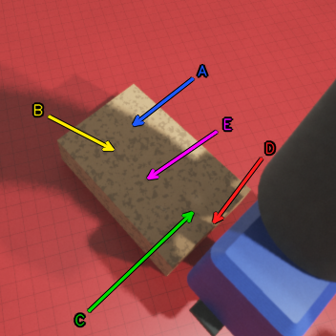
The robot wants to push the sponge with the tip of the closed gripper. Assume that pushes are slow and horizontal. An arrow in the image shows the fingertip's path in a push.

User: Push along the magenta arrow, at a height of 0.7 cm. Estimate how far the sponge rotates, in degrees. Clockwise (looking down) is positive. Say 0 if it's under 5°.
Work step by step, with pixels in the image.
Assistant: The push goes from [216, 131] to [148, 178].
In the image, it goes mostly left.
The center of mass is at [148, 173].
The push's line passes through the center of mass.
Pushing left, through the center of mass, slides it with almost no turn.
Answer: 0
